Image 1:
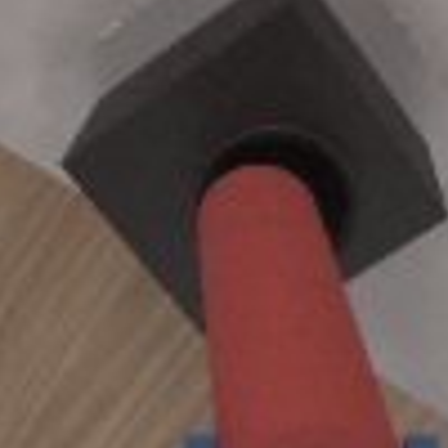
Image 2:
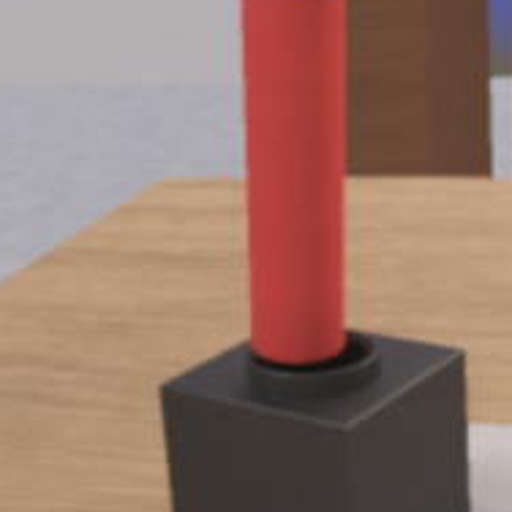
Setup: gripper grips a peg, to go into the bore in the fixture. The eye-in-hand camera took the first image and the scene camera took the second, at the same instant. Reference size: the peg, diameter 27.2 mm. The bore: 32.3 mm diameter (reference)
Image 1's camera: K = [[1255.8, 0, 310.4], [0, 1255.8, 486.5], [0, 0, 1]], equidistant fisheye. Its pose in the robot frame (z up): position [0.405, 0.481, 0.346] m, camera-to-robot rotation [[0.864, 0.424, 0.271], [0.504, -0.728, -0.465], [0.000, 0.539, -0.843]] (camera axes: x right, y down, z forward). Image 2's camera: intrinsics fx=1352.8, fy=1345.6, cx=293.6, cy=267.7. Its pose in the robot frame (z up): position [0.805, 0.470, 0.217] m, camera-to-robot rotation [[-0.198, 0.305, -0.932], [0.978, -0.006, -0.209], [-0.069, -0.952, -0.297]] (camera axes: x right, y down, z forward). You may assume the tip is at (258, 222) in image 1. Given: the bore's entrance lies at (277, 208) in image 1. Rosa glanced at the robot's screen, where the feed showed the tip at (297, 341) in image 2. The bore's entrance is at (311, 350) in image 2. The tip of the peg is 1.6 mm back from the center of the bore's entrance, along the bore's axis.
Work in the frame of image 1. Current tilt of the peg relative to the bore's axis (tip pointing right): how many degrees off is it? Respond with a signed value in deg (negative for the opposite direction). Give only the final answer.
-6
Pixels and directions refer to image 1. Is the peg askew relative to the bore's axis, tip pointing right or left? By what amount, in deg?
left, 6°
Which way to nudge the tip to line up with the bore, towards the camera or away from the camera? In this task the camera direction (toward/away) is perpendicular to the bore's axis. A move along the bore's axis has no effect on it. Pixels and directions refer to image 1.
towards
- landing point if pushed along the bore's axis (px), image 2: (298, 346)
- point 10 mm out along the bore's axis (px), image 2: (309, 317)
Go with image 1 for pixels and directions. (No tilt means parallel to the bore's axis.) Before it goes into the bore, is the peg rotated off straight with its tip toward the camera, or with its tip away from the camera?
It's rotated with its tip away from the camera.
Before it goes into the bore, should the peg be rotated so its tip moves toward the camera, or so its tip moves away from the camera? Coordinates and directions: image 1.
It should be rotated so its tip moves toward the camera.
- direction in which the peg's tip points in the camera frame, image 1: [-0.11, -0.52, 0.85]
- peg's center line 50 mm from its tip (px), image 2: (295, 179)
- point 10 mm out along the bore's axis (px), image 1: (276, 224)
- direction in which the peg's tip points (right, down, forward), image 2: [0.01, 0.92, 0.39]
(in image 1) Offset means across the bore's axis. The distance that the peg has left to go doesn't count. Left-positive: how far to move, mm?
-4.1 mm
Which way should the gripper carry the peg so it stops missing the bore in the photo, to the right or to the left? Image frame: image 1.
It should carry it to the right.
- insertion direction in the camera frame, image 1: [0.00, -0.54, 0.84]
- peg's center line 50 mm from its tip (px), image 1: (276, 309)
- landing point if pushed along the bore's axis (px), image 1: (258, 219)
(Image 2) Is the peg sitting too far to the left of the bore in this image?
Yes
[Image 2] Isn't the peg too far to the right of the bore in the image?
No
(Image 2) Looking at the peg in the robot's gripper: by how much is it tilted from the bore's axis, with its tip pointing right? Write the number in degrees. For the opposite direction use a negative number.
-3
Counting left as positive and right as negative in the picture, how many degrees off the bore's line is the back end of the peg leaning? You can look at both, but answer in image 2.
-3°
